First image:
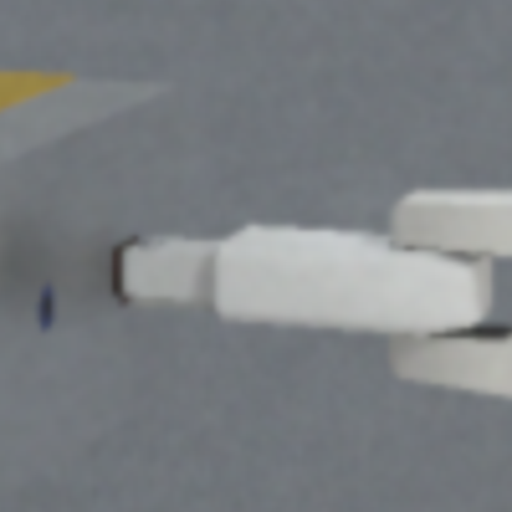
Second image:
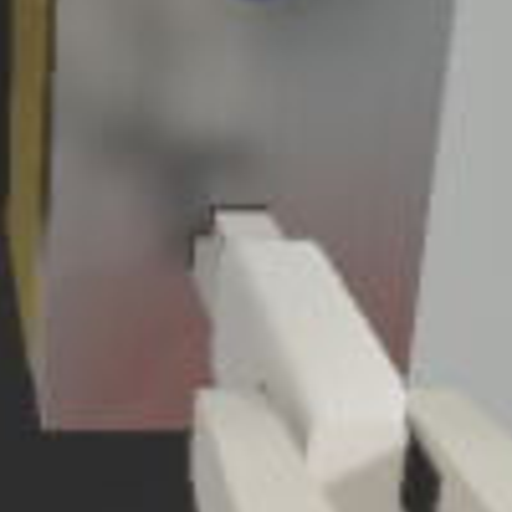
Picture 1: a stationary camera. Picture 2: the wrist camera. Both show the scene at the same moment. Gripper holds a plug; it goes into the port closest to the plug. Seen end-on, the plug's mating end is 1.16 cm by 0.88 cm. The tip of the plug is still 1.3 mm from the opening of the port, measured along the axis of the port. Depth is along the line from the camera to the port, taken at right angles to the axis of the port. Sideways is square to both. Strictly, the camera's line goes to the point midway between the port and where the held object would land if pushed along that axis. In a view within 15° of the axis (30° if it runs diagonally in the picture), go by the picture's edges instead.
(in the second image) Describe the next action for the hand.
It's lined up and straight, so slide it straight in.
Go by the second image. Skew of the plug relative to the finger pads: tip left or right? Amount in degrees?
0°
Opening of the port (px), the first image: [126, 265]
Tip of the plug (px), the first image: [135, 265]
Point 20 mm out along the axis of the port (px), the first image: [256, 274]
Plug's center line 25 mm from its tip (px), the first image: [299, 276]
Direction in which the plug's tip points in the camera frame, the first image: [-0.91, -0.02, 0.41]
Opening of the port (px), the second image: [236, 250]
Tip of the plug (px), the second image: [237, 256]
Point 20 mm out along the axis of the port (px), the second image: [271, 322]
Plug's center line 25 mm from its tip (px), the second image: [284, 351]
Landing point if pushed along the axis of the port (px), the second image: [235, 251]
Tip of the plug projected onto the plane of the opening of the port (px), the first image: [126, 264]
